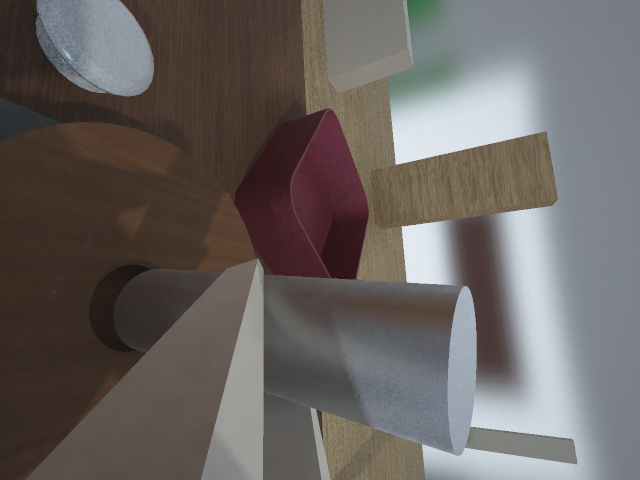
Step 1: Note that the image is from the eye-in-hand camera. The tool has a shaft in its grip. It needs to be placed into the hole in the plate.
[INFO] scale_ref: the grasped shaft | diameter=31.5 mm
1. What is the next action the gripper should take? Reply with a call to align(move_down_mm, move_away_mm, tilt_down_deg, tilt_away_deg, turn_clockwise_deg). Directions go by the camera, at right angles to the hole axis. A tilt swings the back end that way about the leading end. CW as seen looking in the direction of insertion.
align(-1.3, -1.5, -7, 7, 0)
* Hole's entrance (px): [136, 307]
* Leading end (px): [156, 309]
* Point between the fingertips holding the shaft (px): [269, 313]
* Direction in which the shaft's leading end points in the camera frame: [-0.83, 0.01, 0.56]
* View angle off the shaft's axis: 31°
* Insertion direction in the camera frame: [-0.89, 0.11, 0.44]
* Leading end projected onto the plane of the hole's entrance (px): [139, 310]
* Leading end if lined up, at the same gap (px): [153, 306]
